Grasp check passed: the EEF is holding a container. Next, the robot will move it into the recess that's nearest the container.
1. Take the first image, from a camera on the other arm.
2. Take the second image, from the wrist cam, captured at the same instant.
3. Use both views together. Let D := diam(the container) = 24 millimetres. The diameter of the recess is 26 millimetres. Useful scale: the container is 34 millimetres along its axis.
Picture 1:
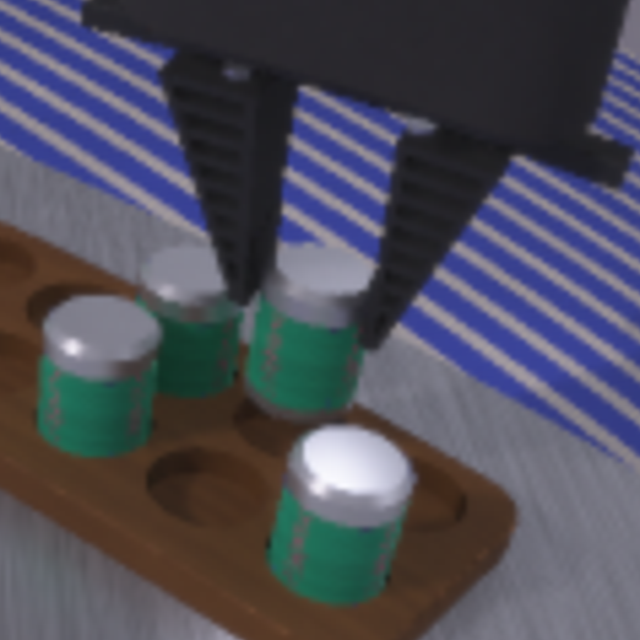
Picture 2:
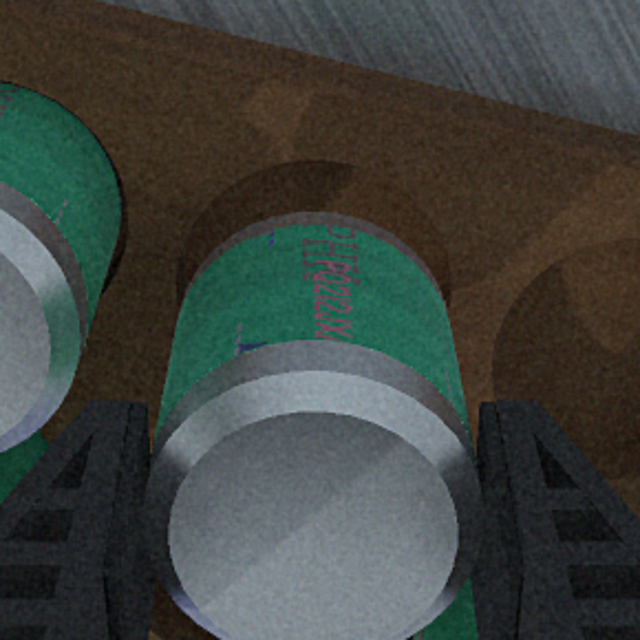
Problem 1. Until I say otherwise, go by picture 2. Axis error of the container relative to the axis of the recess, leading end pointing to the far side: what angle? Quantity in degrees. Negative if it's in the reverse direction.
0.1
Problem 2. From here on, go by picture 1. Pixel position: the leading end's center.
(297, 397)
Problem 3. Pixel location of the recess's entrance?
(291, 425)
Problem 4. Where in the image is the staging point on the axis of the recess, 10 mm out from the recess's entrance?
(299, 389)
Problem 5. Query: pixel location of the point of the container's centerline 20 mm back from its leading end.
(313, 322)
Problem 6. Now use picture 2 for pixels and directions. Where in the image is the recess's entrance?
(313, 290)
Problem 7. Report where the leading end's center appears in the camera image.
(313, 328)
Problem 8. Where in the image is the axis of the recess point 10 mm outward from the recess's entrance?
(313, 336)
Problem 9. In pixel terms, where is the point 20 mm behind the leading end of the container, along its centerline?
(313, 439)
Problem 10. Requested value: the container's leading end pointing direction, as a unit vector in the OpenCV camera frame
[0.00, -0.41, 0.91]
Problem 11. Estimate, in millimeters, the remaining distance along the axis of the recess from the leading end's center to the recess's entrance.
8.1 mm
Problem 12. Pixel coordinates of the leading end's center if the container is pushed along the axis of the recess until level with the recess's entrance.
(313, 292)
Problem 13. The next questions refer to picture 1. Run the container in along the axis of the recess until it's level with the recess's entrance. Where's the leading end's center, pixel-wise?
(291, 425)
